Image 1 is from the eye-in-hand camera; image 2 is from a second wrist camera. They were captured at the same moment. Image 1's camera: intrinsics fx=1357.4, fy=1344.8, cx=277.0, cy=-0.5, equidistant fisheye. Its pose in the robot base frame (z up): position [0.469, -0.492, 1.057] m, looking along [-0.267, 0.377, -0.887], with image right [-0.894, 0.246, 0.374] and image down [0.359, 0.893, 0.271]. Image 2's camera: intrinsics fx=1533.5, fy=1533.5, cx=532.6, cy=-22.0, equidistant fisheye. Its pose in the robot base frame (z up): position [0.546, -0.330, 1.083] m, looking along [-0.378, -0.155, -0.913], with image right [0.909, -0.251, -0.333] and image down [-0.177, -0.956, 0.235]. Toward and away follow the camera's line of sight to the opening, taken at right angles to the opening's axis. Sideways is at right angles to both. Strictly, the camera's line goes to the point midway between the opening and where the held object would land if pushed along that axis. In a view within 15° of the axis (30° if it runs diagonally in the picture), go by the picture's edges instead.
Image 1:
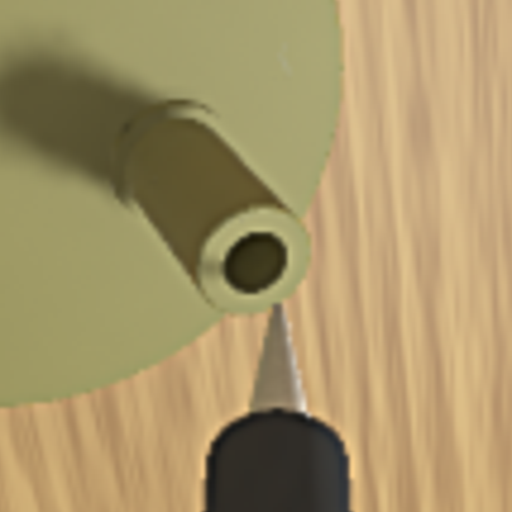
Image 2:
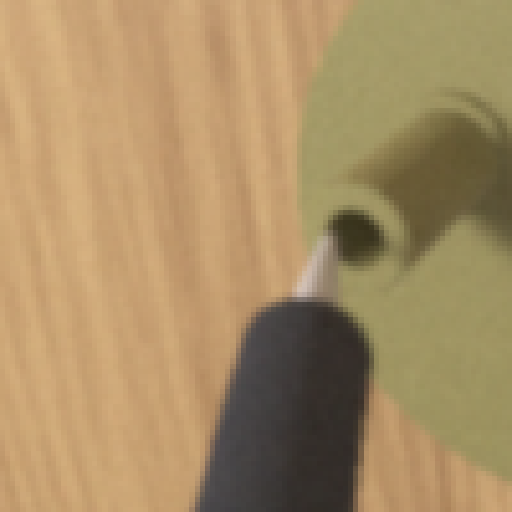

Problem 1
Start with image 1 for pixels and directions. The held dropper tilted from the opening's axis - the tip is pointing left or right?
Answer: right

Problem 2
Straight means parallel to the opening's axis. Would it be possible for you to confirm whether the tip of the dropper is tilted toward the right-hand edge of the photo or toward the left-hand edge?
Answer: It is tilted toward the right-hand edge.

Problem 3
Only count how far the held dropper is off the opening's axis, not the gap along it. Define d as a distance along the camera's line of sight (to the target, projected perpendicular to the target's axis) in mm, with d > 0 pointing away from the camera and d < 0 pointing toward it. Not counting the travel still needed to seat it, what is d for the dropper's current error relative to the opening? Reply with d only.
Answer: 3

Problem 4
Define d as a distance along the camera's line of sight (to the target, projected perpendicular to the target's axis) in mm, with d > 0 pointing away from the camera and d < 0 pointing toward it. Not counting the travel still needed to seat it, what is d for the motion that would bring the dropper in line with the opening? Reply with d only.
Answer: -3

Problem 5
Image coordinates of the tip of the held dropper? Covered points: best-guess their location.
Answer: (277, 307)

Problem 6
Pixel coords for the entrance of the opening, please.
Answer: (255, 262)

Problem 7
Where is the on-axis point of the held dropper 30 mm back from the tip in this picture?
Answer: (277, 441)

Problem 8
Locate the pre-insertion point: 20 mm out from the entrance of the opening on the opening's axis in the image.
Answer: (314, 332)

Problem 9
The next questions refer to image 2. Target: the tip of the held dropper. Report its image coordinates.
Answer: (329, 239)

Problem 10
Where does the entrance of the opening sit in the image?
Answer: (355, 239)

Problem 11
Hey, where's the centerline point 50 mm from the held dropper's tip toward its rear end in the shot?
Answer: (292, 424)

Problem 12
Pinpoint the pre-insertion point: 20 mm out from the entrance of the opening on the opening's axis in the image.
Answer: (289, 297)

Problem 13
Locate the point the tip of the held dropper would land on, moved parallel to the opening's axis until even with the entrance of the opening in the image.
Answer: (353, 219)

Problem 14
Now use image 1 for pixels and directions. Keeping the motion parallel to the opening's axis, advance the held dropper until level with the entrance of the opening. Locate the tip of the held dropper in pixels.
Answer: (256, 282)

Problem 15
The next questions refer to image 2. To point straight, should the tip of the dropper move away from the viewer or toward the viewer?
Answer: toward

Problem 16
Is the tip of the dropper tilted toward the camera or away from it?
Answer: away

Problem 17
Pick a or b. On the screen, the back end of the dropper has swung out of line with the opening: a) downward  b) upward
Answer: a

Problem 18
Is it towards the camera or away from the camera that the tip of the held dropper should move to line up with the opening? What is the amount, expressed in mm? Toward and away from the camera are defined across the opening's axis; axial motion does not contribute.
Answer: away, 2 mm
